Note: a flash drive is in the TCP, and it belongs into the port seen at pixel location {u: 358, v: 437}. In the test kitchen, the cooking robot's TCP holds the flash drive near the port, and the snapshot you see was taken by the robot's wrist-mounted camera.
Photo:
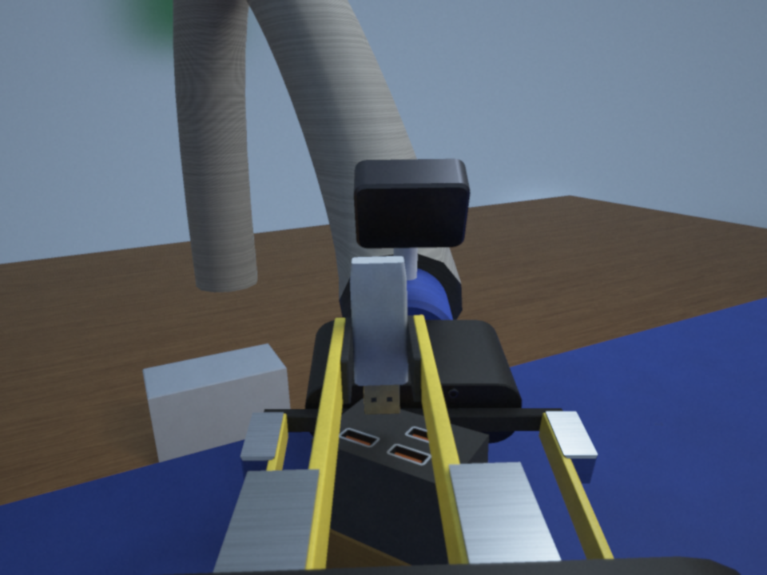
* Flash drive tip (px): (382, 411)
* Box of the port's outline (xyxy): [340, 429, 377, 446]
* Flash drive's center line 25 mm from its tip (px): (380, 344)
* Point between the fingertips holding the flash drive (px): (379, 335)
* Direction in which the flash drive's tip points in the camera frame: [0.02, 0.95, 0.32]
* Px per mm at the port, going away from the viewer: 1.6
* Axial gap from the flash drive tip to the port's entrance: 8 mm
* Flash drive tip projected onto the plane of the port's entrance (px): (382, 431)
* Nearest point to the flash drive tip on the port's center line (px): (357, 416)
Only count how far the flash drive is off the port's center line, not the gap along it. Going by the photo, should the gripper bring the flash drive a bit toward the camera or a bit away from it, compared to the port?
A bit toward the camera, 3 mm.
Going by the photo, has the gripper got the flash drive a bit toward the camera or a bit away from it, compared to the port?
A bit away from the camera, 3 mm.
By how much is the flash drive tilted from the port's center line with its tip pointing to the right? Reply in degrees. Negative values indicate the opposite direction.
0
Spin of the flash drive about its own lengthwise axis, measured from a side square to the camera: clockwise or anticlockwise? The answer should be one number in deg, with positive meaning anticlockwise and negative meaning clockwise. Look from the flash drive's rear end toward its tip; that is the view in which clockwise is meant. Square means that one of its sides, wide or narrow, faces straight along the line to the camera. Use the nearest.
0
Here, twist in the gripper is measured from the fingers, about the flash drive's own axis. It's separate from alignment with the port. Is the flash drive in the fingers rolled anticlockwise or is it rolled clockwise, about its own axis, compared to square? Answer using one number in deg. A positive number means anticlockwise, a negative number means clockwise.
0
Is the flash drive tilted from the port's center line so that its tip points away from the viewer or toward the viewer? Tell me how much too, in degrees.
0 degrees
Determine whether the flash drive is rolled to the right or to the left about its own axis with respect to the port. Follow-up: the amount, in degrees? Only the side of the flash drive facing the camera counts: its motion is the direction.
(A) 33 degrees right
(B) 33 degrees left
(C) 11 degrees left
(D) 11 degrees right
A
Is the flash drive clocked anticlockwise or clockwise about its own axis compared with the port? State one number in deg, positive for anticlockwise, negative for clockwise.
33
